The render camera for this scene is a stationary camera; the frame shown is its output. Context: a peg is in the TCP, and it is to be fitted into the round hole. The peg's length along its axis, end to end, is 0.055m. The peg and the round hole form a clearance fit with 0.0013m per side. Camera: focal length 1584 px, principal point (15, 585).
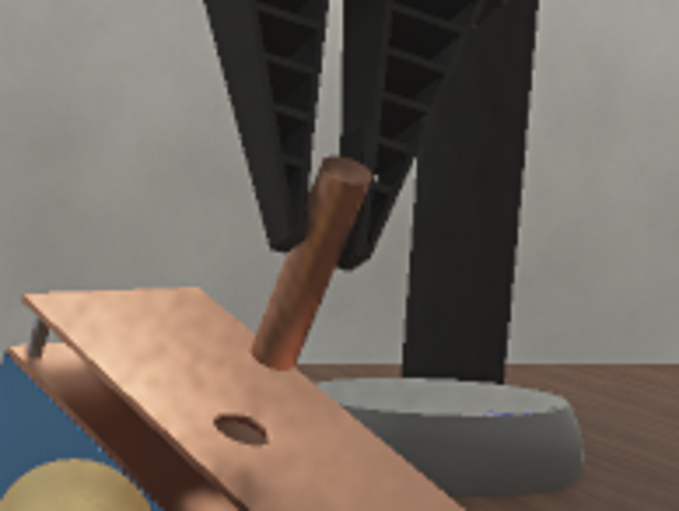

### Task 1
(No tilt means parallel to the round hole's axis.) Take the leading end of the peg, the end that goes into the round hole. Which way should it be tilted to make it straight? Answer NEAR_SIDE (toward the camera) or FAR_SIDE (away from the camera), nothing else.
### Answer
NEAR_SIDE
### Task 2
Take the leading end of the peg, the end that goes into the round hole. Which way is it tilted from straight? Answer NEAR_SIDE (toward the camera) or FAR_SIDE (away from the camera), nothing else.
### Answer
FAR_SIDE
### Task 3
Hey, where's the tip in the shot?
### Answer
(273, 355)
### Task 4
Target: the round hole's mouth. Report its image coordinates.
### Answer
(242, 428)
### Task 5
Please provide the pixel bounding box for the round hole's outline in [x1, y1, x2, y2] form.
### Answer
[215, 413, 269, 444]
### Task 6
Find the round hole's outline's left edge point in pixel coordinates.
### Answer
(216, 419)
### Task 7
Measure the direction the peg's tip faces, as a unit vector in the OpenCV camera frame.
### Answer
[-0.20, 0.70, 0.68]
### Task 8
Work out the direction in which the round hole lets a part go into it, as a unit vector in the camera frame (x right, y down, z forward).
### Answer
[-0.25, 0.79, 0.56]
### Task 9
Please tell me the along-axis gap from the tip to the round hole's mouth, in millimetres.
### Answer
22.6 mm
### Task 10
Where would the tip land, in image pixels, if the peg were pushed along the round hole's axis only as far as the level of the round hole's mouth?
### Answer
(245, 429)
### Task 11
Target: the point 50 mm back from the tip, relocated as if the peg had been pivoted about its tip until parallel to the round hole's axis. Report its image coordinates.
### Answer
(343, 175)
